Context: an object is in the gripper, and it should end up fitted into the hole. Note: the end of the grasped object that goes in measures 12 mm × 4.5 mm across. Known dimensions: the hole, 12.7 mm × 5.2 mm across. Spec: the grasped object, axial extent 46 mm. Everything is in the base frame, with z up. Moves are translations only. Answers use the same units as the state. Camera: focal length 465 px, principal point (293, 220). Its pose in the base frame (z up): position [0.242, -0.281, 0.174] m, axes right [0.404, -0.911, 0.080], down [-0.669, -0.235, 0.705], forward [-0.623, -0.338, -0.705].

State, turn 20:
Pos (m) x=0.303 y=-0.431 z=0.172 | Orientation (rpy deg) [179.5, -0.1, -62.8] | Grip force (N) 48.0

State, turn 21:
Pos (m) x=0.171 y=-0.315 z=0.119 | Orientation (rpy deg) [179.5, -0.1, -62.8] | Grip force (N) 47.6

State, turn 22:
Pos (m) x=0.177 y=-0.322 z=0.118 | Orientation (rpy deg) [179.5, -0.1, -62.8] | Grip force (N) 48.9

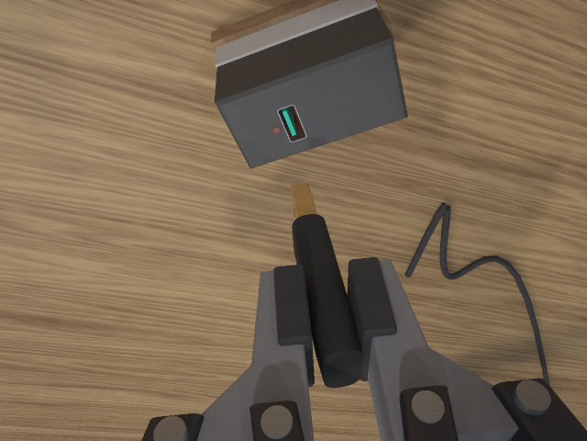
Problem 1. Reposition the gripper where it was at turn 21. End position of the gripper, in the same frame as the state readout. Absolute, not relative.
x=0.171 y=-0.315 z=0.119

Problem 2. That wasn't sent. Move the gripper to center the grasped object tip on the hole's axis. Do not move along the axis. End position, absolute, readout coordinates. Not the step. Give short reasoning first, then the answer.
Now at x=0.177 y=-0.322 z=0.118
Move by x=-0.003 y=-0.002 z=0.000
x: 0.177 - 0.003 = 0.174
y: -0.322 - 0.002 = -0.324
z: 0.118 + 0.000 = 0.118
Final answer: x=0.174 y=-0.324 z=0.118

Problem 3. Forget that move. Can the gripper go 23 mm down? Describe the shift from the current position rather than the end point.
x=0.000 y=0.000 z=-0.023
